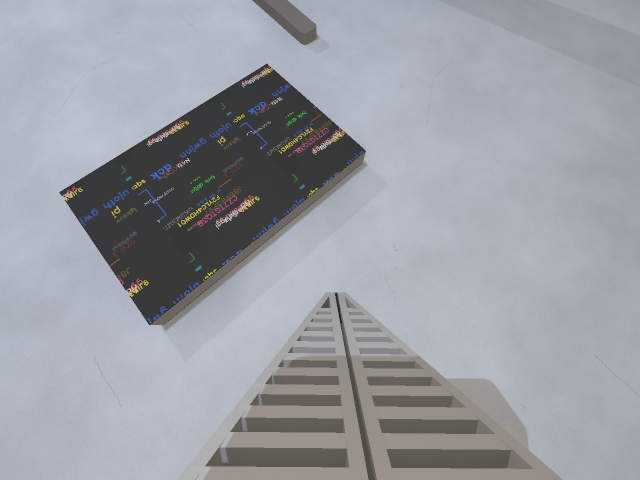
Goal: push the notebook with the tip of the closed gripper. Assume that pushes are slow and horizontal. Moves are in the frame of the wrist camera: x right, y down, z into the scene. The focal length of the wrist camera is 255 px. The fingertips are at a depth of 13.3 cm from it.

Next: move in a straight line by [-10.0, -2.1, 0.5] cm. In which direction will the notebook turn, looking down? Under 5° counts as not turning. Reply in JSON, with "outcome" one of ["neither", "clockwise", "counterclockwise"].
{"outcome": "clockwise"}
